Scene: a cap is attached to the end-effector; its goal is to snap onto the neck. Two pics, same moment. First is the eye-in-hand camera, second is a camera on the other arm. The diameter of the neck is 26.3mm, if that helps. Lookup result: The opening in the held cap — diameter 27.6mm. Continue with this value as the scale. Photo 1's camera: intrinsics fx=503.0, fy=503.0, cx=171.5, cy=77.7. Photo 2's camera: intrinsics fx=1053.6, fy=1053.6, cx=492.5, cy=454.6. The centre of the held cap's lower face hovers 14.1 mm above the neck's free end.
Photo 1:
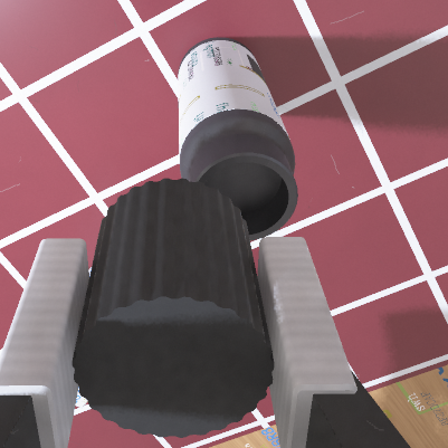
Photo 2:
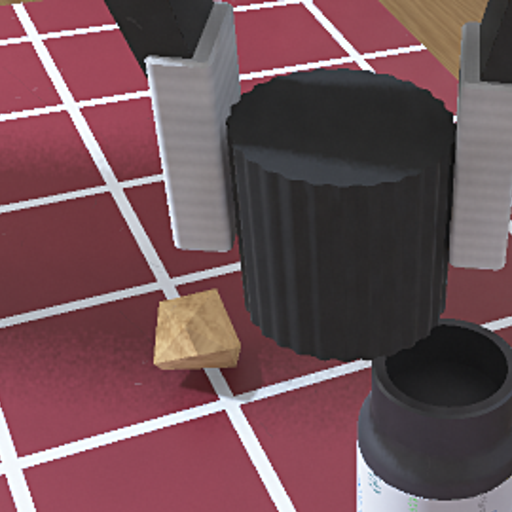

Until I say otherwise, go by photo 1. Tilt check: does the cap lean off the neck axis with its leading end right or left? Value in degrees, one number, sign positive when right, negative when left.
0
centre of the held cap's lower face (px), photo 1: [173, 241]
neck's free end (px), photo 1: [244, 200]
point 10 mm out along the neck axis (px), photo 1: [250, 227]
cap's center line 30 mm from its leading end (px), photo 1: [173, 366]
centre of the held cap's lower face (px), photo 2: [346, 295]
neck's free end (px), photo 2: [446, 364]
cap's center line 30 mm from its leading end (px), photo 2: [343, 129]
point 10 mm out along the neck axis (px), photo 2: [450, 320]
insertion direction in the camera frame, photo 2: [-0.09, 0.68, 0.72]
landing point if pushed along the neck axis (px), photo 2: [347, 359]
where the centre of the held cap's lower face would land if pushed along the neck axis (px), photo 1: [173, 201]
